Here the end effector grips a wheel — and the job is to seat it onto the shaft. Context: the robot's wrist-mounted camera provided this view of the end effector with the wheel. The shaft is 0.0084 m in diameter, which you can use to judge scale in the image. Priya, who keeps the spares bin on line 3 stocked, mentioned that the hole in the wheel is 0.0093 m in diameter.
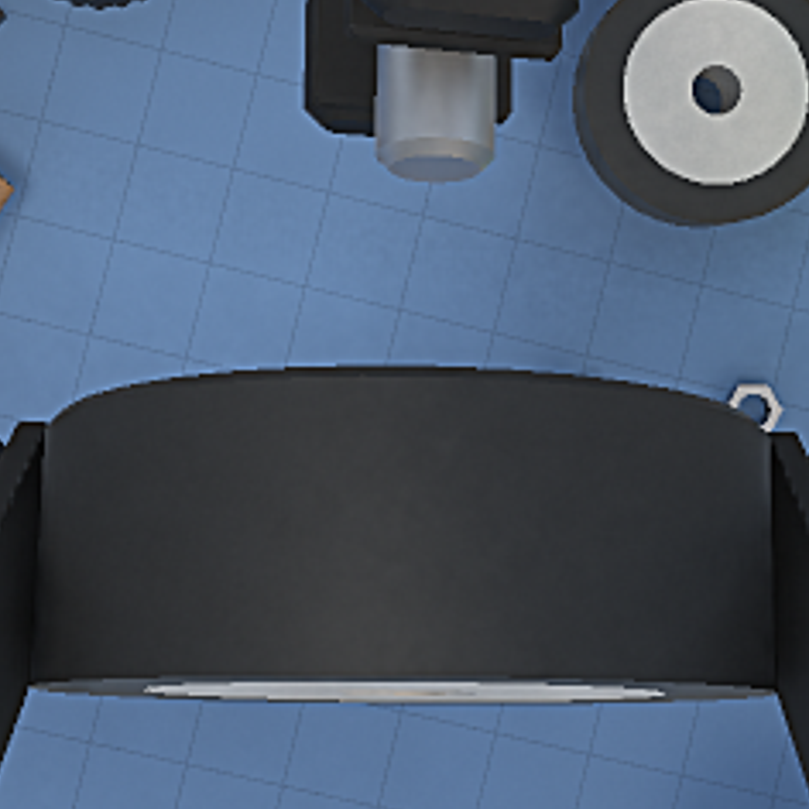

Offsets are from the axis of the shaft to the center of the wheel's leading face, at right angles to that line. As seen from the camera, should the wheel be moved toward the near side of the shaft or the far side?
near
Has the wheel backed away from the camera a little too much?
Yes
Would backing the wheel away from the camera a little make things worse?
Yes
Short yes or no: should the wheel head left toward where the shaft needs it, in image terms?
No
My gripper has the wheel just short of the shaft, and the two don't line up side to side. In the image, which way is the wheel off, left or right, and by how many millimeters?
Left, 1.4 mm
